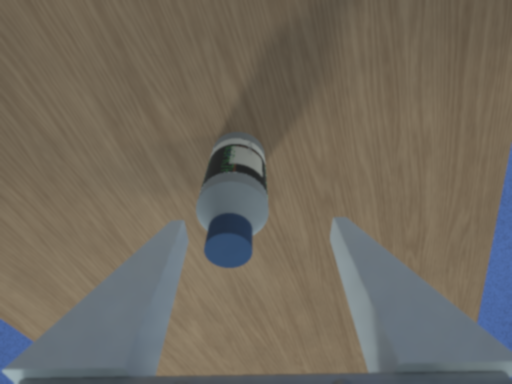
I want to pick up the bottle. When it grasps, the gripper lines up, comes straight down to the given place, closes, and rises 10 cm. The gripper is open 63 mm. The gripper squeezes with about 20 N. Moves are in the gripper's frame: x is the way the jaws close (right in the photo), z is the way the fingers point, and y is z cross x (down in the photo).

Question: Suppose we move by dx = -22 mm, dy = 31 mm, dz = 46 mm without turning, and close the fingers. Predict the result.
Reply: It's held firmly, and lifts cleanly.
